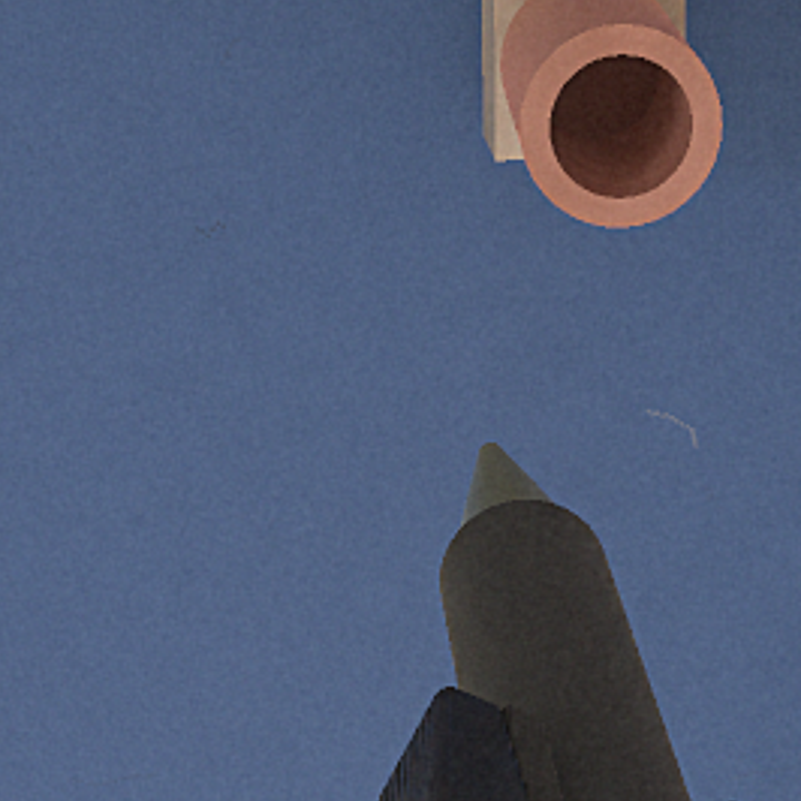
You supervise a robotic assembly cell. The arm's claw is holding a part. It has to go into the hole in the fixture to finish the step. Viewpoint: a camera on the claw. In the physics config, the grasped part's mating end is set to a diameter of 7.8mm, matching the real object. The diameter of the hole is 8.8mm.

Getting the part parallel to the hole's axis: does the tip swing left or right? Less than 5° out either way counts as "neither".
neither
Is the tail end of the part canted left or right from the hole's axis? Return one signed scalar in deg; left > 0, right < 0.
-2
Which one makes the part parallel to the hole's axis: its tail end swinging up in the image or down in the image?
Up
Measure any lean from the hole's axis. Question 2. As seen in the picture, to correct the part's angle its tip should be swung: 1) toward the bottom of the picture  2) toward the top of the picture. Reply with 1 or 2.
1
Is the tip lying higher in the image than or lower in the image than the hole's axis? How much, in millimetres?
17.8 mm lower
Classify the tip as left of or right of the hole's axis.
Left
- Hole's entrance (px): (621, 127)
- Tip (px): (490, 454)
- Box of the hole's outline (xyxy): [550, 55, 691, 197]
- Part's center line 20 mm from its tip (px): (524, 580)
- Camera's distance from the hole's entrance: 16.6 cm
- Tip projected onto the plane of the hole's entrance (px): (483, 409)
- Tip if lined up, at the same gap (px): (636, 158)
